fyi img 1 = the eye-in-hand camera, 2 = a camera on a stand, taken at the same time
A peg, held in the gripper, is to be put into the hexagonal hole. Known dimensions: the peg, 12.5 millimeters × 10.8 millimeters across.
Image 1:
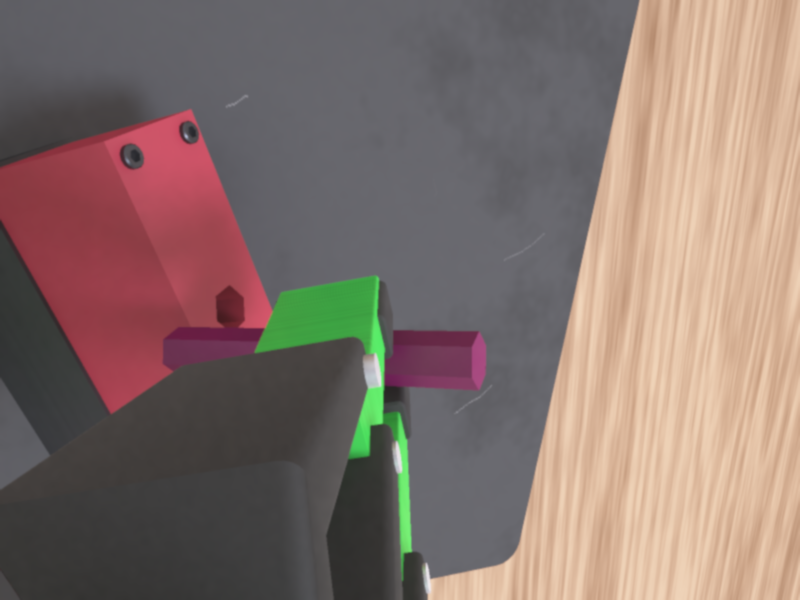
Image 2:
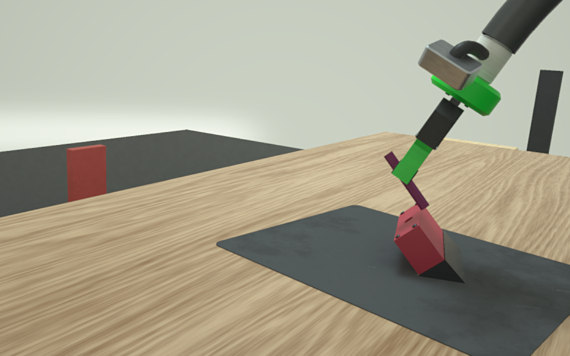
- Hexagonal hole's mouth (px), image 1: (230, 308)
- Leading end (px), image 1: (178, 350)
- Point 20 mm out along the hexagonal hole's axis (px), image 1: (286, 303)
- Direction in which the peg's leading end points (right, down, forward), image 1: [-0.92, 0.01, 0.39]
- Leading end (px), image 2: (425, 207)
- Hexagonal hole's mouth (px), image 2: (408, 219)
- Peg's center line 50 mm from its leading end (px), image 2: (401, 174)
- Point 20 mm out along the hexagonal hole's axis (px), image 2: (399, 206)
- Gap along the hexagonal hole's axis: 2 mm
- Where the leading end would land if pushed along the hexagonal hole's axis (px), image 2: (426, 208)
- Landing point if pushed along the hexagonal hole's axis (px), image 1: (172, 351)
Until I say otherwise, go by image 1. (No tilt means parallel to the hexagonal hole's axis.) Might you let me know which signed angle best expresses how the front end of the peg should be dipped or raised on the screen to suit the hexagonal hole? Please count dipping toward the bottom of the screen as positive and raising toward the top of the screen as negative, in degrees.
+5°
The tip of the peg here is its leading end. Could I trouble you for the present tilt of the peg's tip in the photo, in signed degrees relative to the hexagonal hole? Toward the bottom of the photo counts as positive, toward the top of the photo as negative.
-5°
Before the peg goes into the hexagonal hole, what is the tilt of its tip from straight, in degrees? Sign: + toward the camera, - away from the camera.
+2°
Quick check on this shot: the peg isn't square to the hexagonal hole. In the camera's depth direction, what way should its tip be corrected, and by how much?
Away from the camera, 2°
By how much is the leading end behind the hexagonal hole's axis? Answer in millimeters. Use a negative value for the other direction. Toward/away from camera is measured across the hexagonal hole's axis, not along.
-24
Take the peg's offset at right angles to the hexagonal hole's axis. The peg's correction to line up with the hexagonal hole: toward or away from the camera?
Away
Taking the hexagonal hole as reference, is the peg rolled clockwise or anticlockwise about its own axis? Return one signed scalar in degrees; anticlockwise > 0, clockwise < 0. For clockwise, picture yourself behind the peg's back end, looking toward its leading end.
0
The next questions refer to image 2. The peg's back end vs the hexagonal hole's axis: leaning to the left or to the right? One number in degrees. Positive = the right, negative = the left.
1
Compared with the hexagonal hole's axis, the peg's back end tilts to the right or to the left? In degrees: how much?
Right, 1°
